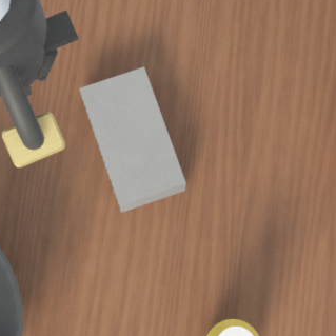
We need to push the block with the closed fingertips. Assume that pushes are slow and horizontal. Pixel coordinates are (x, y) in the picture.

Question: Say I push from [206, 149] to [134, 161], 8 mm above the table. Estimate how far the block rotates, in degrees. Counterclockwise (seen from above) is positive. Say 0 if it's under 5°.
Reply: -39
